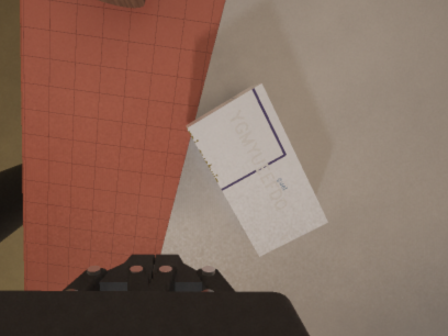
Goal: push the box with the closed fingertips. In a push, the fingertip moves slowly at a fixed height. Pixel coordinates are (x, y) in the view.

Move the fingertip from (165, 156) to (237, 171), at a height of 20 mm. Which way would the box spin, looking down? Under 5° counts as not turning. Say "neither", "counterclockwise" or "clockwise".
clockwise
